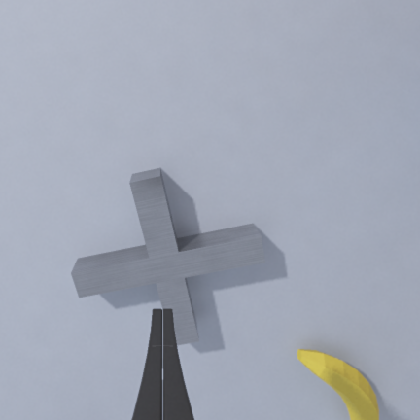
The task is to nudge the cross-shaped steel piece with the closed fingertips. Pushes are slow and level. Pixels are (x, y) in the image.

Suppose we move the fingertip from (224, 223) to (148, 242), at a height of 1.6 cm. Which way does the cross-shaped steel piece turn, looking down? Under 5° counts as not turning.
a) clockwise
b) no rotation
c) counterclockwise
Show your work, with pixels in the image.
In the image, it goes mostly left.
The center of mass is at (166, 260).
The push's line passes above the center of mass.
Pushing left, above the center of mass, turns it counterclockwise.
Answer: c
